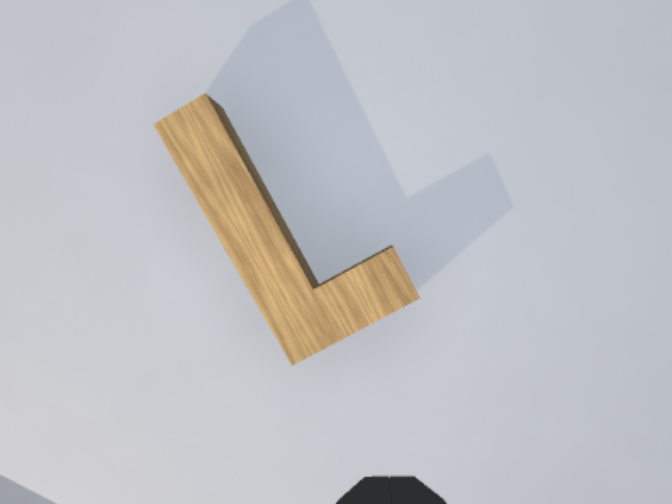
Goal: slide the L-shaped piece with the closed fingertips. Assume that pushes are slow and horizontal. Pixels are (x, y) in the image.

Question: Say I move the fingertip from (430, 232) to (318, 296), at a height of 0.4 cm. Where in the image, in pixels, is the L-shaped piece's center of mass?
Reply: (286, 250)

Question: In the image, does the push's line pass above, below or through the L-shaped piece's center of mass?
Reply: Below it

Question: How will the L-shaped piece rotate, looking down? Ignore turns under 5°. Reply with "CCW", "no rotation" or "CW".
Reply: CW
